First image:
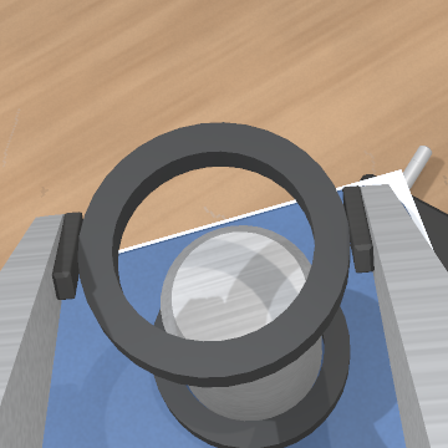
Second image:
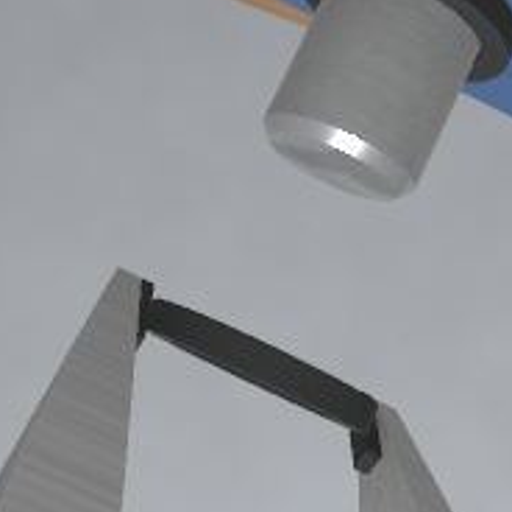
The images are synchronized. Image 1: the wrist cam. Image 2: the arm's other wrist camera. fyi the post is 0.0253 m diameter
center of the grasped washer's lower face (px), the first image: (216, 255)
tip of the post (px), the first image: (239, 295)
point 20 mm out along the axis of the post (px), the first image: (228, 246)
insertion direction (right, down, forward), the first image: [0.09, 0.51, 0.85]
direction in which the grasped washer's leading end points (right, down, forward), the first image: [0.10, 0.52, 0.85]
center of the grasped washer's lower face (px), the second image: (265, 351)
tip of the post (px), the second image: (332, 167)
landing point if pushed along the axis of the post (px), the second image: (351, 168)
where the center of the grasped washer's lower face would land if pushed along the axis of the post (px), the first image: (233, 327)

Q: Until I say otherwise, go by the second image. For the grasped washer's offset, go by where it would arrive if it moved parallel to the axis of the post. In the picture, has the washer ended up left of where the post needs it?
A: No

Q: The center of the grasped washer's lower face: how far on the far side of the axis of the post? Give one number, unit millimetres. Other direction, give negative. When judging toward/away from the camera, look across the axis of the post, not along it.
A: -4

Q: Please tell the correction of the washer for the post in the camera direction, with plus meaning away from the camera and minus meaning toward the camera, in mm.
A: +4 mm

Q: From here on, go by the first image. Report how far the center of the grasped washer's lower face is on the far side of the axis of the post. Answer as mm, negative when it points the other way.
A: -5

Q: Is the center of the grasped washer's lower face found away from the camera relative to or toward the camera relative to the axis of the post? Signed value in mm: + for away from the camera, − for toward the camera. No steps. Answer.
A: -5
